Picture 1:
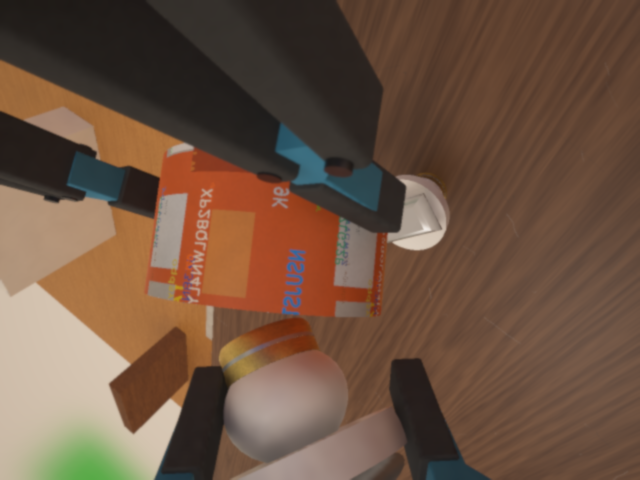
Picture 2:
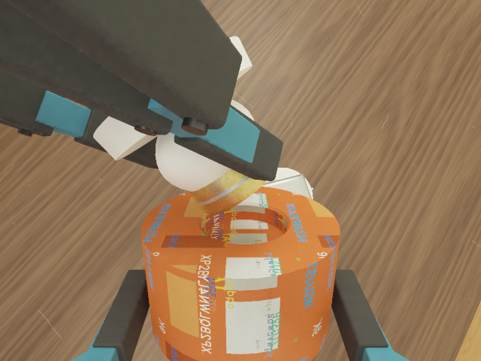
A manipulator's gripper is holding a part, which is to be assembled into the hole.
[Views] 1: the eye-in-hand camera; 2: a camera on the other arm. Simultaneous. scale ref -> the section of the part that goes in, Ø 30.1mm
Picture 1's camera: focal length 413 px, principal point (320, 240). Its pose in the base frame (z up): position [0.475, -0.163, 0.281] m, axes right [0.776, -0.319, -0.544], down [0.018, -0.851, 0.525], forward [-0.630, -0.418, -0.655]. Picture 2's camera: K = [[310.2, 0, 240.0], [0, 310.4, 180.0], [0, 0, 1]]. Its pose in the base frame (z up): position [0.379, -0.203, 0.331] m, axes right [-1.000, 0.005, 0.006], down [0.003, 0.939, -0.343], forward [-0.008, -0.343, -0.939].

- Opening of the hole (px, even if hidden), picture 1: (259, 301)
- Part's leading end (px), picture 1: (263, 337)
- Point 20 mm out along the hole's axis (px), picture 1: (252, 364)
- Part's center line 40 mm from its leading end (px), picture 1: (311, 469)
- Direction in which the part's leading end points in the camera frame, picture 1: [-0.39, -0.84, 0.38]
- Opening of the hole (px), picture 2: (244, 220)
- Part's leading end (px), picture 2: (239, 190)
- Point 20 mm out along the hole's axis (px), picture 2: (244, 169)
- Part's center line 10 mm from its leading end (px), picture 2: (223, 168)
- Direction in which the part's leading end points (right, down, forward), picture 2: [0.56, 0.80, 0.22]
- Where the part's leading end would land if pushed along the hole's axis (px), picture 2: (239, 218)
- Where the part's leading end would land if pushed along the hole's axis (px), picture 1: (267, 301)

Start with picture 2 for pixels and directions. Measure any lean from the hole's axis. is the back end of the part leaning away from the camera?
yes

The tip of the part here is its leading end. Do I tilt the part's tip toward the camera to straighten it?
No.

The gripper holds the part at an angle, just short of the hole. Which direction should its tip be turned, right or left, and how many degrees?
Left, 34 degrees

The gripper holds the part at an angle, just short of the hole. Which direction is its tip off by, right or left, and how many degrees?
Right, 34 degrees

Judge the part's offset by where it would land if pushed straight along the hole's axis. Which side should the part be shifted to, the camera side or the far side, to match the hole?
The camera side, 2 mm.

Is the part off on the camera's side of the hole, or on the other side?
the other side

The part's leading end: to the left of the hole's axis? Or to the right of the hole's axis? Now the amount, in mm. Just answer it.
Left, 2 mm

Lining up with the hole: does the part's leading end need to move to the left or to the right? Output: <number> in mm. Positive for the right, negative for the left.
+2
